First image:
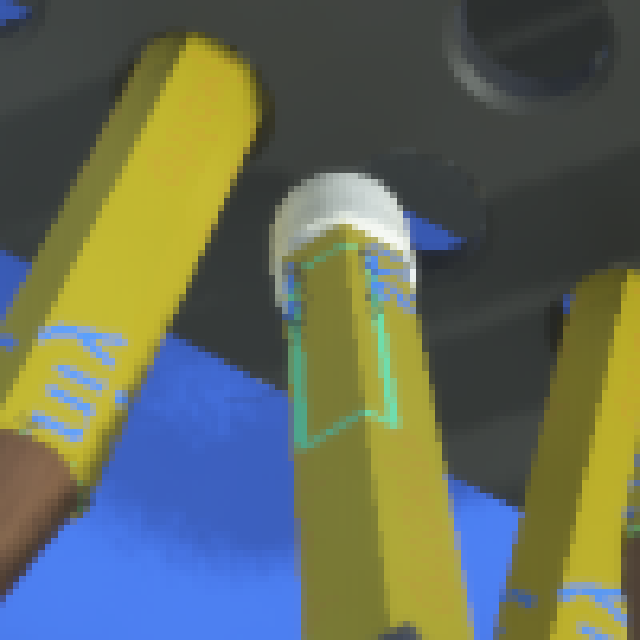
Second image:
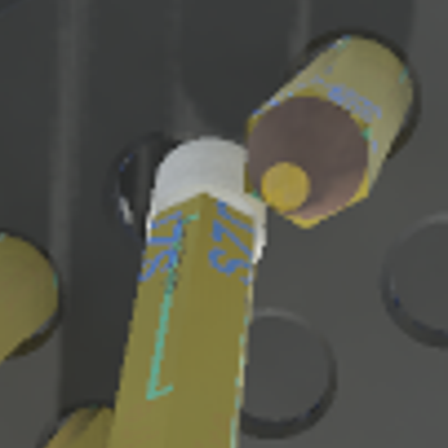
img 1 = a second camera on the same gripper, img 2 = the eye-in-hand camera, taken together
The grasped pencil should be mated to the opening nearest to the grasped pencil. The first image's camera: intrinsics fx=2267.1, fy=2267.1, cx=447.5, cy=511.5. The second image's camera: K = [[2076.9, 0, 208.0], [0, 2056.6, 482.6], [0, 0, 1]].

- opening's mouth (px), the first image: (414, 220)
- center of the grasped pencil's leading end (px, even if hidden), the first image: (339, 230)
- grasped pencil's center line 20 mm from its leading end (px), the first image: (353, 359)
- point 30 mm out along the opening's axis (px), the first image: (316, 517)
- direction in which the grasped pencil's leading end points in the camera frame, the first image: [-0.08, -0.48, 0.87]
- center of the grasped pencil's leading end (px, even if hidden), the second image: (212, 183)
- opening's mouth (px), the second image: (170, 199)
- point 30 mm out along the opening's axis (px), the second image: (102, 261)
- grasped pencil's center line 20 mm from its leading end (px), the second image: (193, 316)
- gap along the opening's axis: 5.1 mm
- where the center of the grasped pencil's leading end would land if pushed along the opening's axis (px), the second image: (221, 174)
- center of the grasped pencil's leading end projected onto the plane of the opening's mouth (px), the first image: (355, 186)
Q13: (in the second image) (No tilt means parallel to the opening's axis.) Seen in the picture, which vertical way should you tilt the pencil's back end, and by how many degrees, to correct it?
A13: Up, 20°
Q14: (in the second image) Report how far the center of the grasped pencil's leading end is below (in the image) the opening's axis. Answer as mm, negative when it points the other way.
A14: -2.1
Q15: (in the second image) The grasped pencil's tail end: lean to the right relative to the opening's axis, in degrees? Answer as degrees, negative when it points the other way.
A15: +3
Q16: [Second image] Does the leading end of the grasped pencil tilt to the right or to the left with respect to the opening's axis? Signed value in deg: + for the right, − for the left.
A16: -3
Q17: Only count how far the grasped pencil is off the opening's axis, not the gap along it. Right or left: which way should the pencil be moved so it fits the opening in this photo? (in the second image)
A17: left
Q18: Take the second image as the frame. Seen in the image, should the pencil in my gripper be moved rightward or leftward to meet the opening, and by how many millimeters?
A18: Leftward, 4.2 mm
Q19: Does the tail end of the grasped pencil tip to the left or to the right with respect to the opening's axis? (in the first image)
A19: right
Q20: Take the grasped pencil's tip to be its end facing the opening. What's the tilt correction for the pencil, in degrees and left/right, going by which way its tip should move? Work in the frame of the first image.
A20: 10° right
